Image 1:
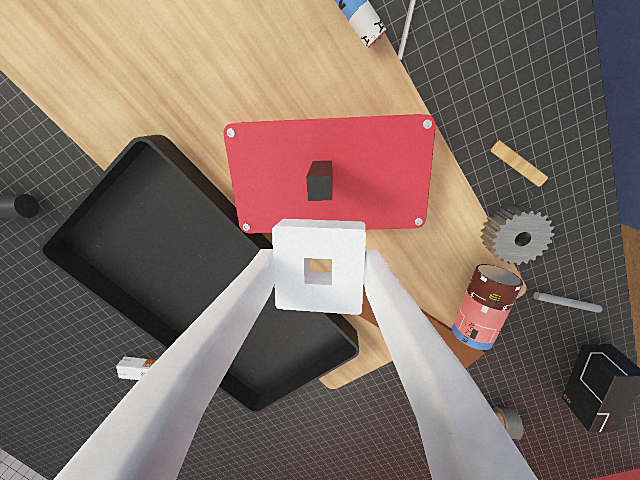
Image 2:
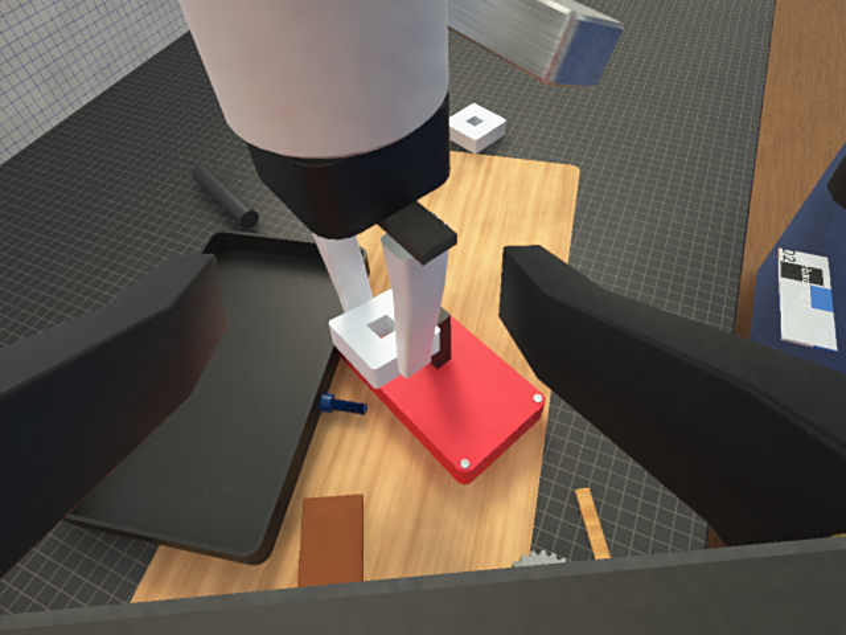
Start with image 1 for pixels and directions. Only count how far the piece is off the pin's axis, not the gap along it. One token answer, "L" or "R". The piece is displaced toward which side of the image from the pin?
R

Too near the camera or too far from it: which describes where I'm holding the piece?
Too far from it.

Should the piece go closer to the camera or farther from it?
Closer

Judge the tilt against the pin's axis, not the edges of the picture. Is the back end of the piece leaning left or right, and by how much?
Left, 6°

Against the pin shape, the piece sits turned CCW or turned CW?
CW

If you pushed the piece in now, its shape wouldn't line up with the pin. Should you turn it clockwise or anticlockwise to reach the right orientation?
Turn it anticlockwise.

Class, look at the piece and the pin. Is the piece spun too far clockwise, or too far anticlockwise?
clockwise

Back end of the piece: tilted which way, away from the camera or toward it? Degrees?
Toward the camera, 6°
